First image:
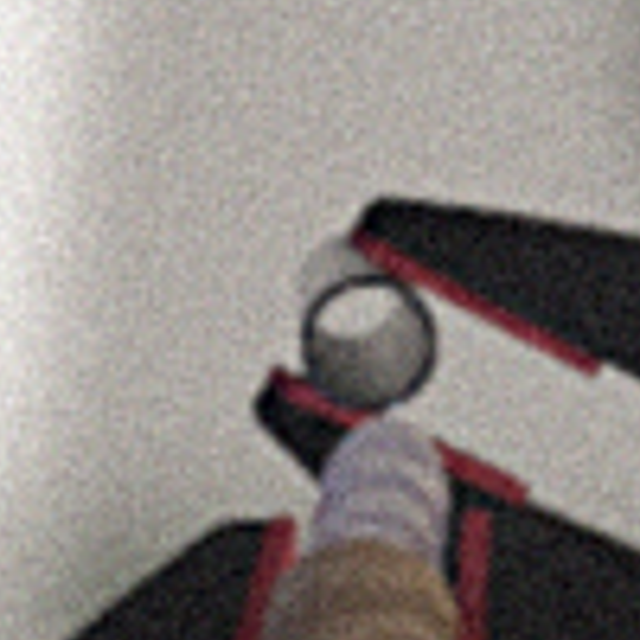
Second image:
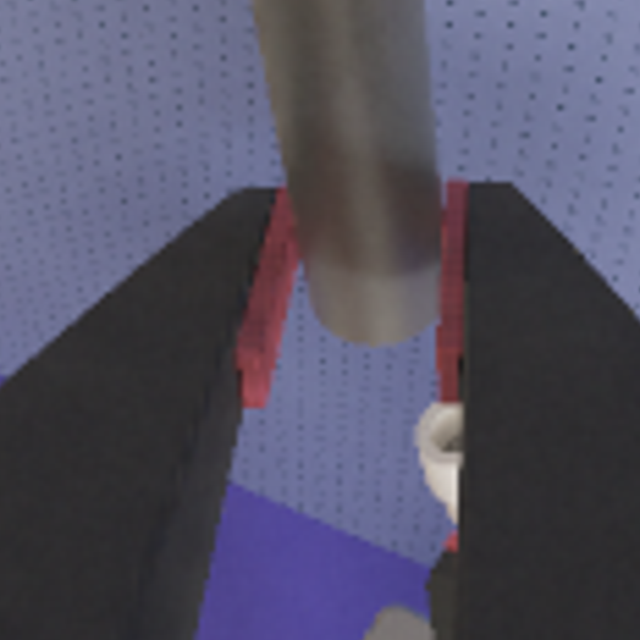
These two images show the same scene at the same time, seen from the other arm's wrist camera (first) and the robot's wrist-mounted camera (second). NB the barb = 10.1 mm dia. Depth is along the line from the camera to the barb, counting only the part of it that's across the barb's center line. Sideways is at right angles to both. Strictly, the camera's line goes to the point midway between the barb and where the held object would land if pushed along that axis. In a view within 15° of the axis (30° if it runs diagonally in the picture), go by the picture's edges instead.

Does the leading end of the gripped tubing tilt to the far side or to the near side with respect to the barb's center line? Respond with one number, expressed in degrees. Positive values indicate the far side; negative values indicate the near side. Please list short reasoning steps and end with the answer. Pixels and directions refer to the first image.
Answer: Leading end at (369,345)
50 mm back along its center line: (350,291)
If it were straight, that would be at (400,209)
The difference has a component of 88.0 px to the far side
At about 8.47 px/mm, that's 88.0 / 8.47 = 10.4 mm
Its tail end leans asin(10.4 / 50) = 12° that way, so its leading end points to the near side
=> -12
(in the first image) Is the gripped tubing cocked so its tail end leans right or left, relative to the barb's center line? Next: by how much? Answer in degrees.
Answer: left, 4°
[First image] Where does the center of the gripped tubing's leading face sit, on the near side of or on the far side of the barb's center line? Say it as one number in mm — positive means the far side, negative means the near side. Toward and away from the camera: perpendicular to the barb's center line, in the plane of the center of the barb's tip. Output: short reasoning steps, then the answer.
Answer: The first image: leading end at (369,345), barb at (389,462)
The second image: leading end at (378,287), barb at (455,430)
Let g be the gap along the axis, d the offset away from the first image's camera, and s the offset to the right in the first image
s ≈ -3.5 mm
In the first image it looks 10.1 mm out along the axis: 0.37 g - 0.93 d - 0.03 s = 10.1
In the second image it looks 14.5 mm out along the axis: 0.53 g - 0.6 d - 0.6 s = 14.5
Solving: g = 20.4 mm, d = -2.6 mm
=> -2.6
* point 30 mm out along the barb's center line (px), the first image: (408,348)
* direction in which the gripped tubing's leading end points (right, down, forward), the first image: [0.12, 0.03, -0.99]
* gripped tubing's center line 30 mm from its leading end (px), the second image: (348,75)
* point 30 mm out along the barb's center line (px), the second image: (360,268)
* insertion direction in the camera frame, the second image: [0.25, 0.69, 0.68]
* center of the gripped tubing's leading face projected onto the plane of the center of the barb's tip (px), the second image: (440,394)
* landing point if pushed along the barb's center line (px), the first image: (352,422)
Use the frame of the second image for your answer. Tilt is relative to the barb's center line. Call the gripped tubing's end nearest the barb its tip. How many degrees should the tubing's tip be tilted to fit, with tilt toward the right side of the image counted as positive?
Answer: 12°
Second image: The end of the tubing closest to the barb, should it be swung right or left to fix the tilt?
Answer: It should be swung right.
